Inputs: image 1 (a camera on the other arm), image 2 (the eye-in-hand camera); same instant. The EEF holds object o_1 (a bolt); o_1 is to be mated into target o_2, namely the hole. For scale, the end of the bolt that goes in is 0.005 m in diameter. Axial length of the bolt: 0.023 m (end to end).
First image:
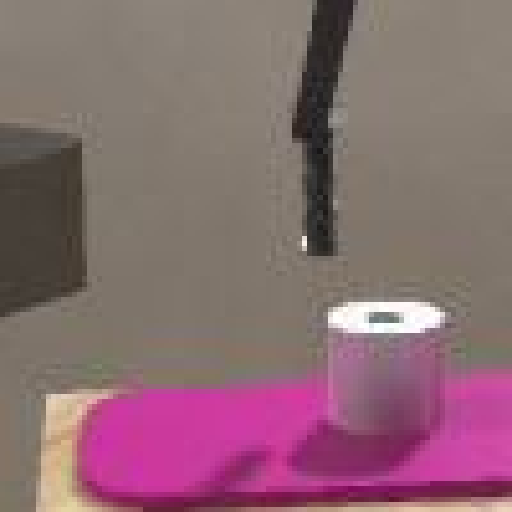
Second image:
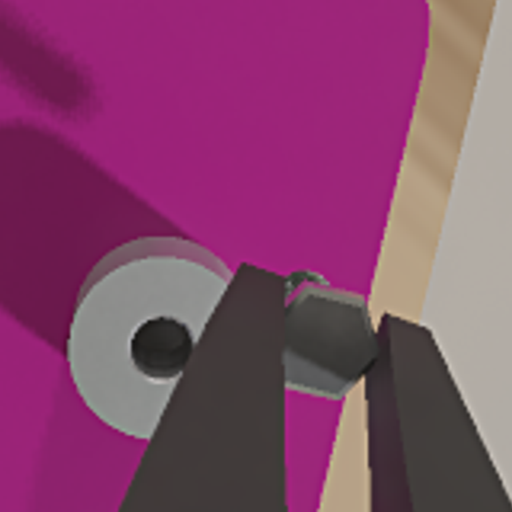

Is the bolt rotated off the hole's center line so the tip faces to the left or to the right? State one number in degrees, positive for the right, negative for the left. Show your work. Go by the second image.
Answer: Tip at (303, 298)
20 mm back along its center line: (321, 338)
If it were straight, that would be at (323, 339)
The difference has a component of 2.0 px to the left
At about 13.24 px/mm, that's 2.0 / 13.24 = 0.2 mm
Its rear end leans asin(0.2 / 20) = 1° that way, so its tip points to the right
Answer: 1
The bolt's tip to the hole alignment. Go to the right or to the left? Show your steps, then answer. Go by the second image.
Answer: Tip at (303, 298), hole at (161, 349)
Gap along the axis ≈ 6.8 mm
Pushed straight in, it lands at (297, 286)
Its miss has a component of 135.7 px to the right
Scale that way ≈ 11.4 px/mm
Offset = 135.7 / 11.4 = 11.9 mm
Answer: left
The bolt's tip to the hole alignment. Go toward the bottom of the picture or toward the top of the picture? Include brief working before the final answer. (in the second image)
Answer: Tip at (303, 298), hole at (161, 349)
Gap along the axis ≈ 6.8 mm
Pushed straight in, it lands at (297, 286)
Its miss has a component of 61.5 px toward the top of the picture
Scale that way ≈ 11.28 px/mm
Offset = 61.5 / 11.28 = 5.5 mm
Answer: down
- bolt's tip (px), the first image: (320, 253)
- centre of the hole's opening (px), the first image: (385, 317)
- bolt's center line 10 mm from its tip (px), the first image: (318, 185)
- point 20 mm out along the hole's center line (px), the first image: (383, 177)
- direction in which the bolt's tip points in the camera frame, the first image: [0.02, 0.98, 0.17]
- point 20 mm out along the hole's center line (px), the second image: (164, 394)
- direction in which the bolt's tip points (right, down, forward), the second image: [-0.06, -0.09, 0.99]
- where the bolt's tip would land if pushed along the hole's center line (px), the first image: (320, 299)
